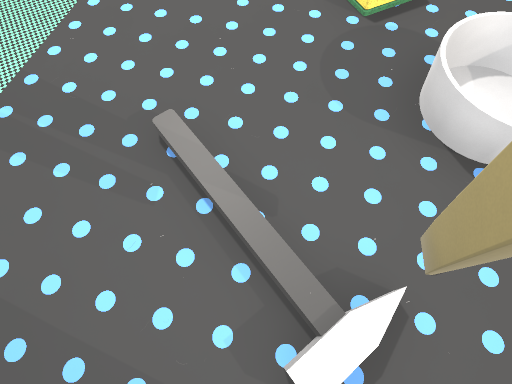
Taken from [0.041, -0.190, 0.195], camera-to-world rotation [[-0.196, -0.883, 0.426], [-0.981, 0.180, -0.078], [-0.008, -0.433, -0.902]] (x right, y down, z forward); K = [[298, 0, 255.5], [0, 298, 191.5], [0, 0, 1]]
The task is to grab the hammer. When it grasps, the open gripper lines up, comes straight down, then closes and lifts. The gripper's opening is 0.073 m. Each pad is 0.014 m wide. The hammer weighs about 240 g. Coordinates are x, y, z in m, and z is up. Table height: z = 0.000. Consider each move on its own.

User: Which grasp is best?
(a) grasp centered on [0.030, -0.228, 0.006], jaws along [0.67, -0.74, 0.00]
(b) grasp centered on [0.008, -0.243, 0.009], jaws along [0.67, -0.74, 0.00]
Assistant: (a)
